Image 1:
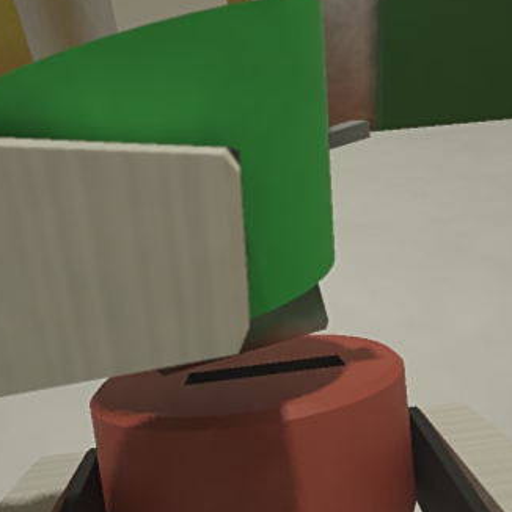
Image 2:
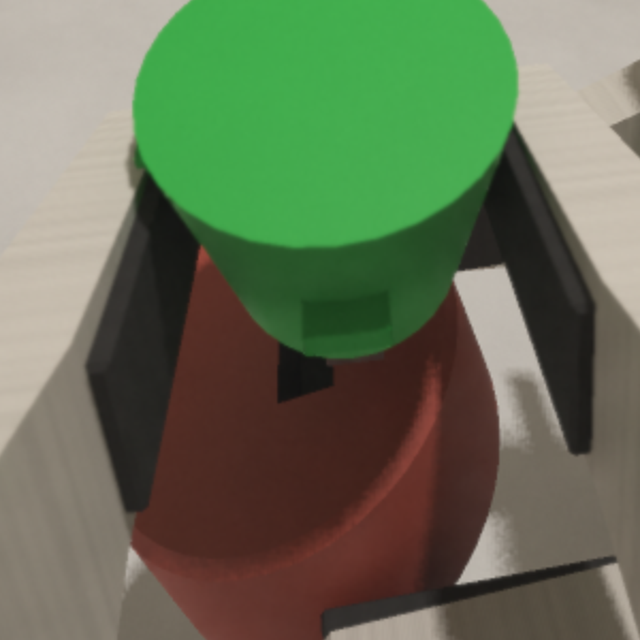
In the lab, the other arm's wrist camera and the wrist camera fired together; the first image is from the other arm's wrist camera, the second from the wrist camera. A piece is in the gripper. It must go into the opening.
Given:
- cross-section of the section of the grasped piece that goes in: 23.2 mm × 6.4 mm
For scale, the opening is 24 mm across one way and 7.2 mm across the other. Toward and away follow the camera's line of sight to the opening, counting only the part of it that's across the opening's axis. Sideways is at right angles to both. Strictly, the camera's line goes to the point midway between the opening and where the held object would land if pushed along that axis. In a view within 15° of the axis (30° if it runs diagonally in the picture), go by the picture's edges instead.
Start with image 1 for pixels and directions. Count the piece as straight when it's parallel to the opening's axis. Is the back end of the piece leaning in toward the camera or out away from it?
toward
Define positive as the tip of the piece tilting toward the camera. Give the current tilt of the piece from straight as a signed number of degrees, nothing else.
-14
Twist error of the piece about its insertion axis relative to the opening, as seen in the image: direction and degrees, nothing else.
clockwise 2°
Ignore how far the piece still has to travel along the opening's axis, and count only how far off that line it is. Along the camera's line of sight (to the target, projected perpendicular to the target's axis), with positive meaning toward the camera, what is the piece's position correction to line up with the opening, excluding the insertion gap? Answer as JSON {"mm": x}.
{"mm": -8}
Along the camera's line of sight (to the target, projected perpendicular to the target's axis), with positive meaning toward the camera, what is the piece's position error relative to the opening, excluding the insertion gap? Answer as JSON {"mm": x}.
{"mm": 8}
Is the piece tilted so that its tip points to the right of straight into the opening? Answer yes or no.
yes
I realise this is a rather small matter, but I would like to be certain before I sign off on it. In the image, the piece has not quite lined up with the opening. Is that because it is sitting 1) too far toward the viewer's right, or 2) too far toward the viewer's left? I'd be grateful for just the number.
2
